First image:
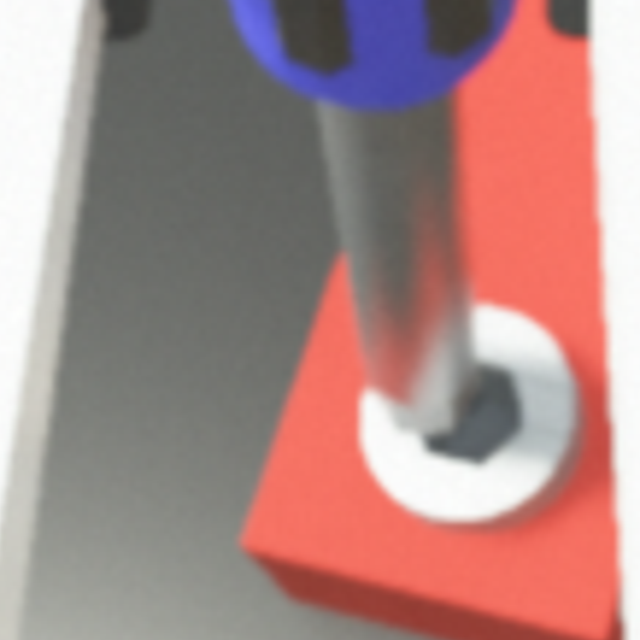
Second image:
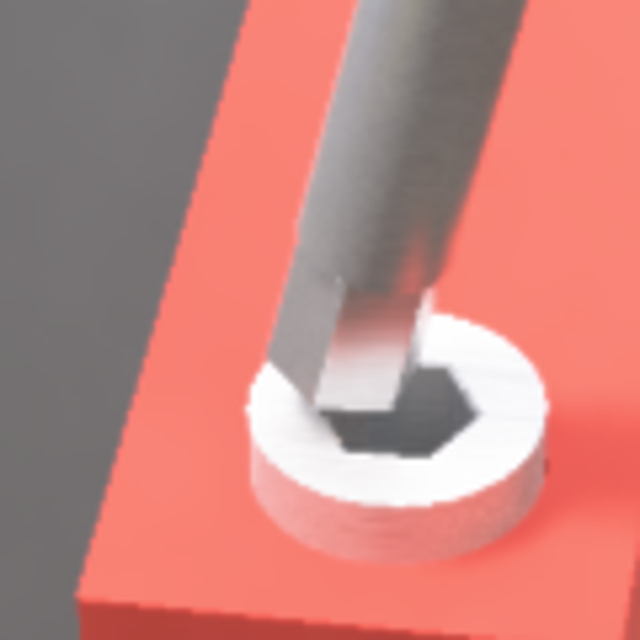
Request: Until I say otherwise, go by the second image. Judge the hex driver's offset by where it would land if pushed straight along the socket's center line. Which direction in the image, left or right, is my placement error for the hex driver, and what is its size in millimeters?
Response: Left, 3.3 mm
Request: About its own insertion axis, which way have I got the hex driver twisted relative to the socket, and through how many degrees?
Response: Counterclockwise, through 18.1 degrees.
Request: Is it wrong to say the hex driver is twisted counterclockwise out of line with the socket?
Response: No
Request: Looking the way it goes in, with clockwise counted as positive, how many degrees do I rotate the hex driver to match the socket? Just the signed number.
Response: +18.1
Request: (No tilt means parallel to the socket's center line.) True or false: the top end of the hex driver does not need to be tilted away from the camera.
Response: False
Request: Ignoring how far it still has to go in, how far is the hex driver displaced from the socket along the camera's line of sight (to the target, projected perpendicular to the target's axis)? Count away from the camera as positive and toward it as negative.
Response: +1.2 mm
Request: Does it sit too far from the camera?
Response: Yes.
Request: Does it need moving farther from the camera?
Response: No.
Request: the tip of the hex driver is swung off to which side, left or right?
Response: left
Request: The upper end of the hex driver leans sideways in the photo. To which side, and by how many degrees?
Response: Right, 12.4°
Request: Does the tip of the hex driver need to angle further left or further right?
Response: Further right
